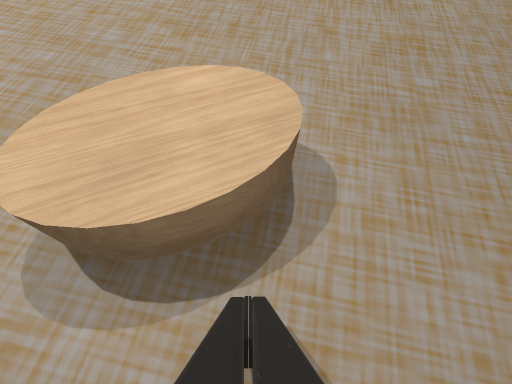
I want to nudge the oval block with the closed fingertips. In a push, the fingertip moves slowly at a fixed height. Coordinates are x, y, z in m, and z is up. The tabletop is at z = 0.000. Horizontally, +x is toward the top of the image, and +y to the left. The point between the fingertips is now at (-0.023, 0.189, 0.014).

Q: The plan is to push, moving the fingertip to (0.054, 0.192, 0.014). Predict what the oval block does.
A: It slides, and turns counterclockwise by about 25° (seen from above).

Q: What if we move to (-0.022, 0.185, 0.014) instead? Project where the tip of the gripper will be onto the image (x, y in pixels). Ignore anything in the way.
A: (259, 305)

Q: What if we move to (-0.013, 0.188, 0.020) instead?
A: (251, 277)
